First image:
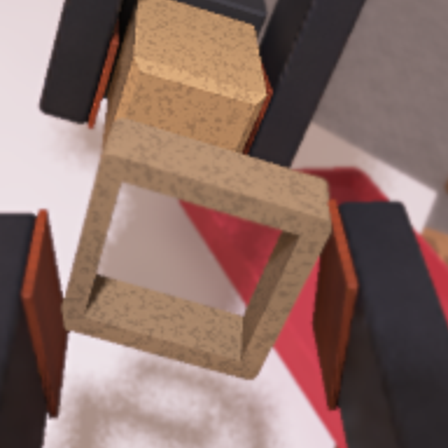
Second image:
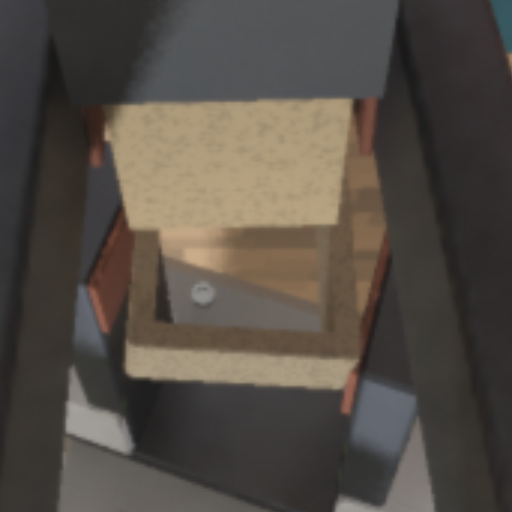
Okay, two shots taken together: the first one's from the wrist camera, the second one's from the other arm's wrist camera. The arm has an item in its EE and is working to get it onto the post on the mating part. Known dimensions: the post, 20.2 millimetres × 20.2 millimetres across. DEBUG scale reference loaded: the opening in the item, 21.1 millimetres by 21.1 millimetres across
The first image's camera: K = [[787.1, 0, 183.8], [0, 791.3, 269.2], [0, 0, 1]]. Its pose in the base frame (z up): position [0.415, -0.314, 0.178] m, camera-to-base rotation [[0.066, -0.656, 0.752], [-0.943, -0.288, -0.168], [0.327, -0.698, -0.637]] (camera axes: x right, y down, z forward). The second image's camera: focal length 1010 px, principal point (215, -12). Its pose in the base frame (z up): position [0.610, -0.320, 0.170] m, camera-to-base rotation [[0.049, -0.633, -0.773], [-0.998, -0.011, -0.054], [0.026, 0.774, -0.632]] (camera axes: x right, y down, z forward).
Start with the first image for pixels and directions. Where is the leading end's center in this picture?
(192, 235)
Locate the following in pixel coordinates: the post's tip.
(180, 138)
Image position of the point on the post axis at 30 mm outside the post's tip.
(183, 272)
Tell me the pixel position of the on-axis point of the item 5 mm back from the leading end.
(188, 258)
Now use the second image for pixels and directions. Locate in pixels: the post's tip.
(231, 144)
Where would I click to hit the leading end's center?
(245, 244)
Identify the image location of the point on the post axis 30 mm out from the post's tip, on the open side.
(236, 266)
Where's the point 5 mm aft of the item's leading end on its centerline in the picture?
(241, 263)
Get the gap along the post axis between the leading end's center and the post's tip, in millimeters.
22.9 mm
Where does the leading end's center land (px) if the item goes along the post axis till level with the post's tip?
(242, 147)
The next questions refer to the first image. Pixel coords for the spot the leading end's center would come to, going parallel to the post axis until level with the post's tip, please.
(188, 138)
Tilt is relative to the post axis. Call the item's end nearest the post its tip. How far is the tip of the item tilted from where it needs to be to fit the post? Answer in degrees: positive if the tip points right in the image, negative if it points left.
+6°
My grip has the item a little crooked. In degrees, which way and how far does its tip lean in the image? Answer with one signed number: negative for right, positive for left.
-6°
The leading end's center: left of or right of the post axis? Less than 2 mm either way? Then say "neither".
neither
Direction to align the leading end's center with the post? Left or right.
Left
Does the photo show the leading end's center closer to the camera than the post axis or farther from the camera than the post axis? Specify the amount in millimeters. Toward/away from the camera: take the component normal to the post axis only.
Farther, 0.1 mm
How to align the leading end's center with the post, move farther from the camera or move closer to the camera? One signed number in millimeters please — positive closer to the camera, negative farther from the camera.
0.1
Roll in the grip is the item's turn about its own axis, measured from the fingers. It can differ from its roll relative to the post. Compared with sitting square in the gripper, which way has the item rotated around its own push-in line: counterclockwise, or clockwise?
It has rotated clockwise, by 18 degrees.
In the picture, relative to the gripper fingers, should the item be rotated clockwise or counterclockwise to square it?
It should be rotated counterclockwise.
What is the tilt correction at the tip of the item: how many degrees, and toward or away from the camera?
4° toward the camera
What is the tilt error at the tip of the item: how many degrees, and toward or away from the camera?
4° away from the camera
